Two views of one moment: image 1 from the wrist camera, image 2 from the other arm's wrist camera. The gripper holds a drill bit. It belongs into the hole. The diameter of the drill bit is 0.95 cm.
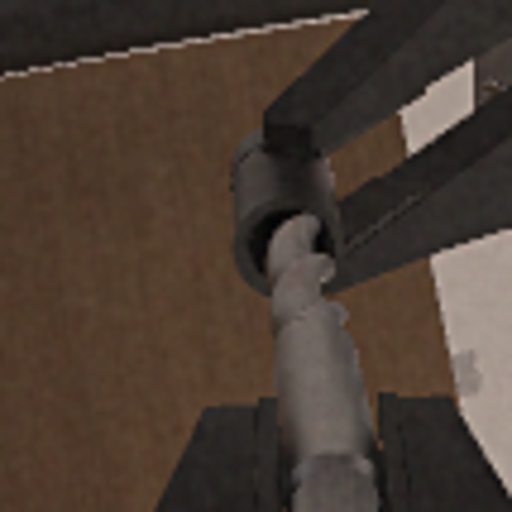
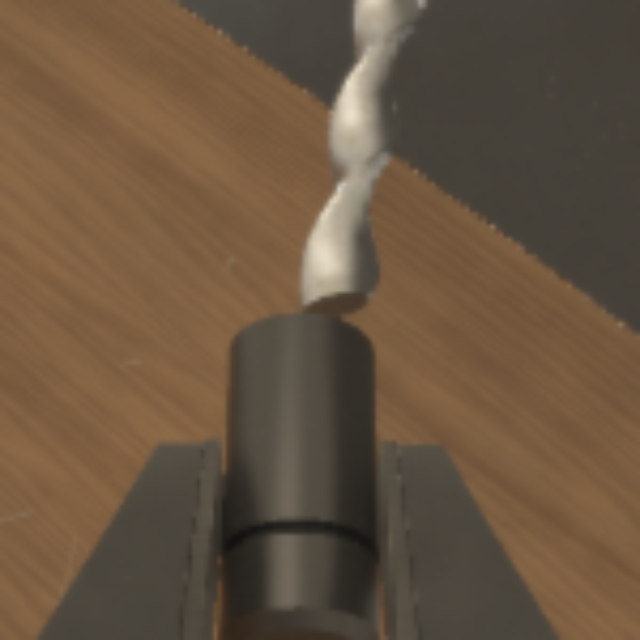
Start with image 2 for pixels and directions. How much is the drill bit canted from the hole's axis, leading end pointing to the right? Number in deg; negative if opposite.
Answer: -8
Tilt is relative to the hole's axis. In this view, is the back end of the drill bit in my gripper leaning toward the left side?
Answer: No
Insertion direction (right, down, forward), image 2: [0.01, 0.88, -0.48]
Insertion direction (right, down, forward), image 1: [-0.09, -0.52, 0.85]
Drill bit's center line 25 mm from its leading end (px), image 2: (362, 152)
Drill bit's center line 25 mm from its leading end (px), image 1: (303, 285)
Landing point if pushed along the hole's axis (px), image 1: (294, 225)
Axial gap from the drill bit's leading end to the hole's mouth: 6.4 mm
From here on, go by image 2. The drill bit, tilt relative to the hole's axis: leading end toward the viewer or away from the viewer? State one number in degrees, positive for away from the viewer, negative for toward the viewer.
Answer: 0
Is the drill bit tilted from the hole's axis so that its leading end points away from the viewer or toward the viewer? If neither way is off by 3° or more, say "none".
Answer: none
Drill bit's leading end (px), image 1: (296, 241)
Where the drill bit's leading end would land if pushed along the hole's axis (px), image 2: (334, 350)
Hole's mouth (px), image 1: (289, 249)
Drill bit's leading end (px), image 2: (334, 306)
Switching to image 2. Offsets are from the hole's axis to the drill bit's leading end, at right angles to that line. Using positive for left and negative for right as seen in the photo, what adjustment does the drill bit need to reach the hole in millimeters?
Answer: +3.8 mm
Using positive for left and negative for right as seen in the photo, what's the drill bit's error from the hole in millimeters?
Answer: -3.8 mm
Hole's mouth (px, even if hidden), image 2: (301, 355)
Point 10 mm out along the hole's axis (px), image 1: (292, 275)
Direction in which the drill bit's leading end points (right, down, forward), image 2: [-0.13, 0.87, -0.48]
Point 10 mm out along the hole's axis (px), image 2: (302, 286)
